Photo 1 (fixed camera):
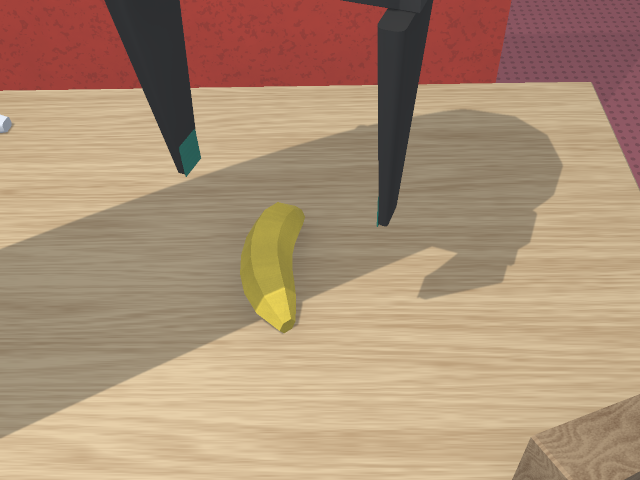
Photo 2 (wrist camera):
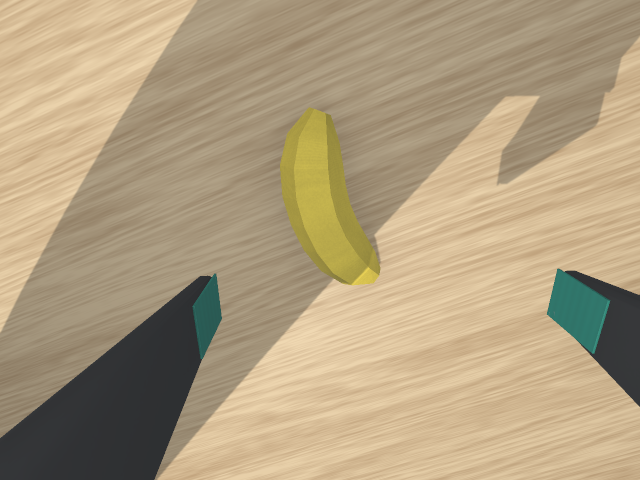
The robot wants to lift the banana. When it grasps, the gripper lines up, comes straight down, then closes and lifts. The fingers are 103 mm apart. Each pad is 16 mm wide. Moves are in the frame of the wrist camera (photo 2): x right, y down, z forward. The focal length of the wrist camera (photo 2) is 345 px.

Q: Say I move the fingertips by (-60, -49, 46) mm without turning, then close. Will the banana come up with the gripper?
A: No
